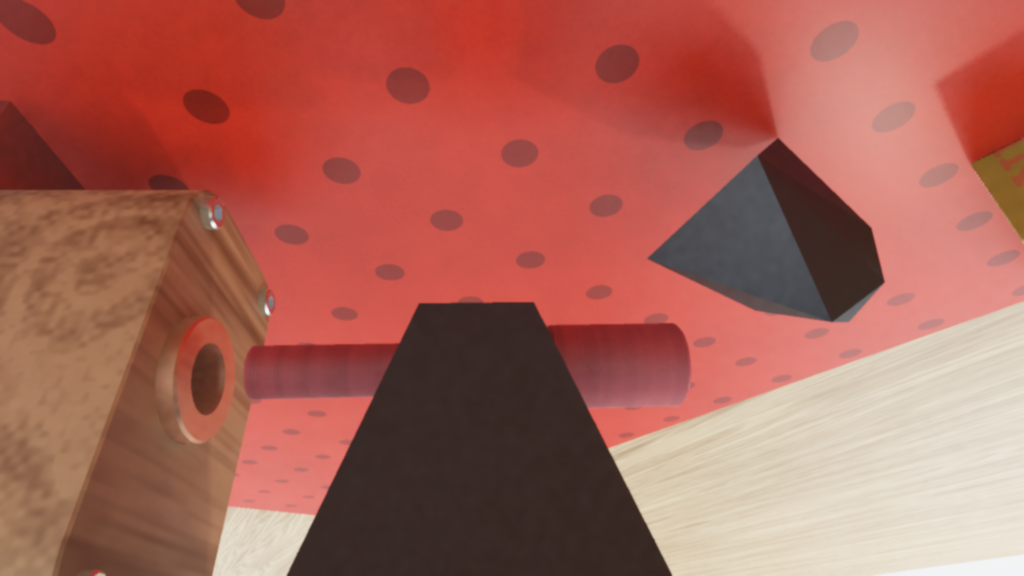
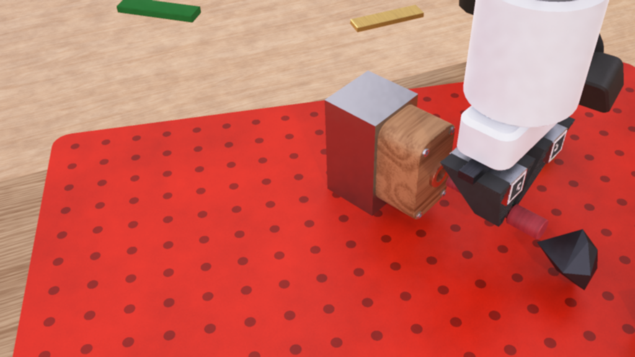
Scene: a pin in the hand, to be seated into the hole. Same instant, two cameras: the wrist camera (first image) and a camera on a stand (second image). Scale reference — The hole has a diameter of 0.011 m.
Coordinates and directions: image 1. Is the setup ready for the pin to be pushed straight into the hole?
Yes. It's lined up and straight, so slide it straight in.
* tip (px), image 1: (254,372)
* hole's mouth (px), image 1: (209,378)
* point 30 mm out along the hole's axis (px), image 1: (406,374)
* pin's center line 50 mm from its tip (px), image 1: (573,366)
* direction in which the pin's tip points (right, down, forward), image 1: [-1.00, 0.01, -0.06]
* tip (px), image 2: (449,180)
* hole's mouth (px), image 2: (441,174)
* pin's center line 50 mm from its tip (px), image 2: (517,216)
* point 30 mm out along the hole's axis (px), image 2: (480,195)
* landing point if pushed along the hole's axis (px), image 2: (441,175)
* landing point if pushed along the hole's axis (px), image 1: (210,373)
